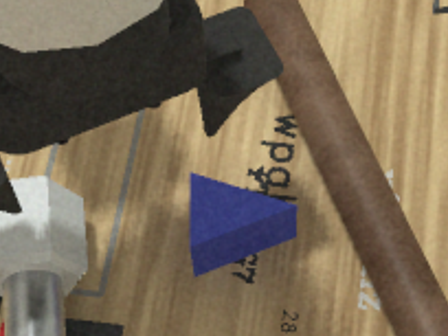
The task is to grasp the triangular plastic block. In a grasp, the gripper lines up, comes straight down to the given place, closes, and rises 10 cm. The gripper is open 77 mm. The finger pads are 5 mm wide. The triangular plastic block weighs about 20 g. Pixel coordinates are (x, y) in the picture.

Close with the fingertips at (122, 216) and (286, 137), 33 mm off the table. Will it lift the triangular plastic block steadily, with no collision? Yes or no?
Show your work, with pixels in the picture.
Way in: clear.
Between the pads: nothing. They close 5 mm short of it.
Answer: No
